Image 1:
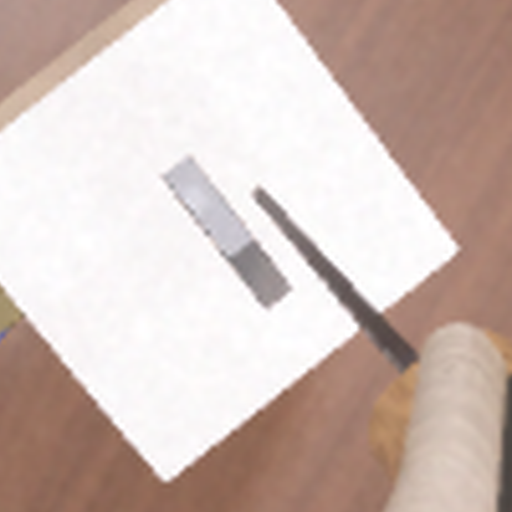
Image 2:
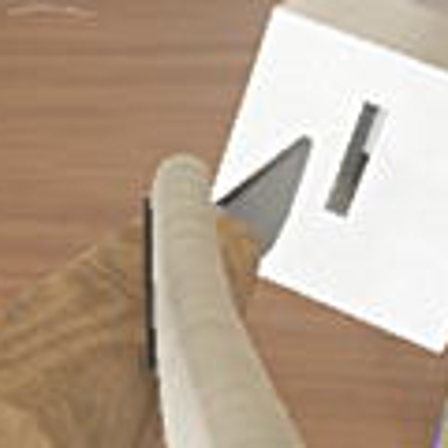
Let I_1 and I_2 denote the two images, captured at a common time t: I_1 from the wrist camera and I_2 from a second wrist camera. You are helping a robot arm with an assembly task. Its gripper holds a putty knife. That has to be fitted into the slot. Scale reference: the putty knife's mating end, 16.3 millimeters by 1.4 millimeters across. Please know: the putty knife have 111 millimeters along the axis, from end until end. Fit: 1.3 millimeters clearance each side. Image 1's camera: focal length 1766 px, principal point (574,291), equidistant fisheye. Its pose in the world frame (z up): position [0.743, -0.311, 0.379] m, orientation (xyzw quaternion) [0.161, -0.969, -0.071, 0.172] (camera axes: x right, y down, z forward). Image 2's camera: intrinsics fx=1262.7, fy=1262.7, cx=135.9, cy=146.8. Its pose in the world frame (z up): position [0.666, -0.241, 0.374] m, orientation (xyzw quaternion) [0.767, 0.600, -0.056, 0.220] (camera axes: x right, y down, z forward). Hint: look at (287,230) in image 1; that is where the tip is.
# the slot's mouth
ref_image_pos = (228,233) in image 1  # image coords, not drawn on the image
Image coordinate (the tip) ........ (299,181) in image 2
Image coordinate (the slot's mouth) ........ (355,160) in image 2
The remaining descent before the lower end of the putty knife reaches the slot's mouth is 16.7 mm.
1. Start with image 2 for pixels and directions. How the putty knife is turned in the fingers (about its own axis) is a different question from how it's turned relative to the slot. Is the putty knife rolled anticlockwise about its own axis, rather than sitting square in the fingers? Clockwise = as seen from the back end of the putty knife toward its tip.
yes
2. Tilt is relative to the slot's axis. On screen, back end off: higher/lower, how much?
Higher, 7°
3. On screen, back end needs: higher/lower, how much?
Lower, 7°
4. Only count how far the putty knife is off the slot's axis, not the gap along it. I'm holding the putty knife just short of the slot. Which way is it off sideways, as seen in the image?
Left.
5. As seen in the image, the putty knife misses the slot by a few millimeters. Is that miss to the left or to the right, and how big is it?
To the left, 4.6 mm
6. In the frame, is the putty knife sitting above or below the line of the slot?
Above
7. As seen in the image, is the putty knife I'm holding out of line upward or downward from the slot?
upward
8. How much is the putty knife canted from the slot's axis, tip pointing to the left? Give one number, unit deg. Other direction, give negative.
2
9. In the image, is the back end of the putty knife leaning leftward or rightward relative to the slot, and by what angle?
Rightward, 2°
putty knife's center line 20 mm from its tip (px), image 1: (339,289)
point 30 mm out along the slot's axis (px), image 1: (268,286)
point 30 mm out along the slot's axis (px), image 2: (310,225)
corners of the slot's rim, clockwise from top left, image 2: (364,98), (389,108), (346,219), (322,209)
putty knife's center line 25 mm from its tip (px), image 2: (260,217)
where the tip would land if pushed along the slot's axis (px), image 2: (325,148)
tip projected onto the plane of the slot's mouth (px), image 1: (263,205)
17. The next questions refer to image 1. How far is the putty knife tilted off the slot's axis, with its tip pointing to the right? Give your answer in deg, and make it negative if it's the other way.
-4
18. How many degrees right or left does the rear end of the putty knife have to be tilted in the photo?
4° left.
